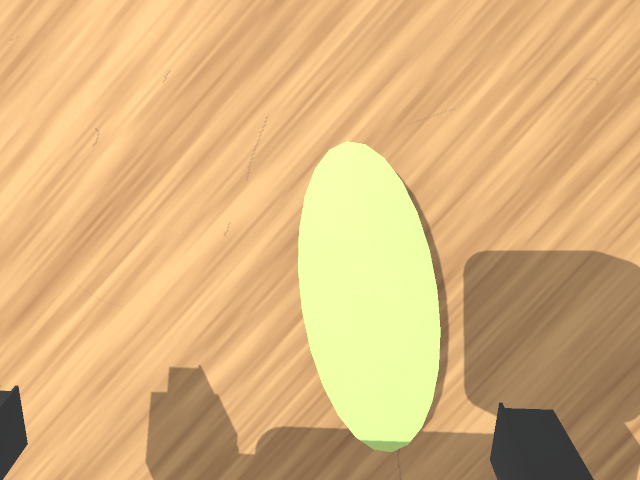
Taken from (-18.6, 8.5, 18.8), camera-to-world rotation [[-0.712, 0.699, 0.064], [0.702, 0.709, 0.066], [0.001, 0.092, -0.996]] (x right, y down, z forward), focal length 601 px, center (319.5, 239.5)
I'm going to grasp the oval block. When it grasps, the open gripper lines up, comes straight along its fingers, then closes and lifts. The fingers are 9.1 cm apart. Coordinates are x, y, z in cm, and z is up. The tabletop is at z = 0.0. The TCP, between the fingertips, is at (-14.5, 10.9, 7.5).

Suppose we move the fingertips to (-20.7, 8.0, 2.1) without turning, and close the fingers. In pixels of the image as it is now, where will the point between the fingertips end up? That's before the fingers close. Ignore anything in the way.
(363, 117)

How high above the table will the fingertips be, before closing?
2.1 cm

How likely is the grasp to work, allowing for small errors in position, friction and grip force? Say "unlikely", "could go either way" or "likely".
unlikely

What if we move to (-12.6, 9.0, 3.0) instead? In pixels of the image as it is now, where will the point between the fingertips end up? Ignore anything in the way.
(173, 353)

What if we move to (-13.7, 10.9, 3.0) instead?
(254, 377)

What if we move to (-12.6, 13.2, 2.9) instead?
(284, 461)

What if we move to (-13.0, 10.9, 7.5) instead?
(203, 477)
